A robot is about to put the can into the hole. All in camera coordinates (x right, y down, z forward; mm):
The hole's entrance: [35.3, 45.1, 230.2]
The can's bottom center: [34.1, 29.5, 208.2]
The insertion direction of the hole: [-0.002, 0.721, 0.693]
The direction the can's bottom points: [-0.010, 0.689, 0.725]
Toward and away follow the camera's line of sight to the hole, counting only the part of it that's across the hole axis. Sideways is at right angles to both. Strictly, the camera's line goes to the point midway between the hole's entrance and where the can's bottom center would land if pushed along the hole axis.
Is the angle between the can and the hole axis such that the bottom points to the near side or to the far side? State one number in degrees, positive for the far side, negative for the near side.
2
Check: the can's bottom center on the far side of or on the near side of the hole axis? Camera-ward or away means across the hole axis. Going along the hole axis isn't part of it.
near side
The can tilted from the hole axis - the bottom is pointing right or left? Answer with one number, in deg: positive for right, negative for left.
-1
